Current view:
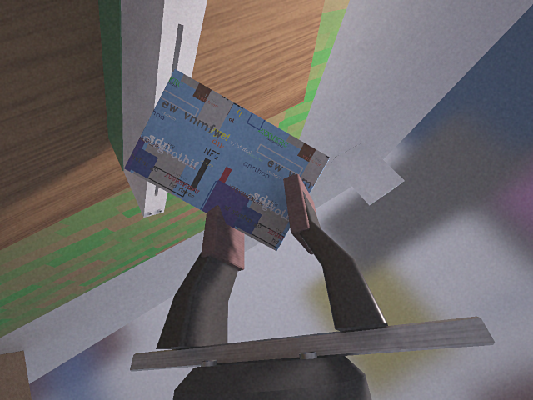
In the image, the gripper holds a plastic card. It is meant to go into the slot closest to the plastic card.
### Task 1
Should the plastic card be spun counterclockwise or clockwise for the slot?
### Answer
Counterclockwise

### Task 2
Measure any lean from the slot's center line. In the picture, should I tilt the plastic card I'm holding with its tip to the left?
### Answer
No

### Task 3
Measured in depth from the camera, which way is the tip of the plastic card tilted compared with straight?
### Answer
Toward the camera

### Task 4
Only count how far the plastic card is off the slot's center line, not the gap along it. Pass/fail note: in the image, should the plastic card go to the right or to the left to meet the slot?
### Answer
To the right

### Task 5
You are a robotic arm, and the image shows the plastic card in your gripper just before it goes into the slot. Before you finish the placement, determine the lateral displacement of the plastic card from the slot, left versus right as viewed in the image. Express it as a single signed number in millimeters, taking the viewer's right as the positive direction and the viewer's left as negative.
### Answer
-19.1 mm

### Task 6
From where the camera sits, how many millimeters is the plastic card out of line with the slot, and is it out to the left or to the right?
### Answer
19.1 mm, to the left
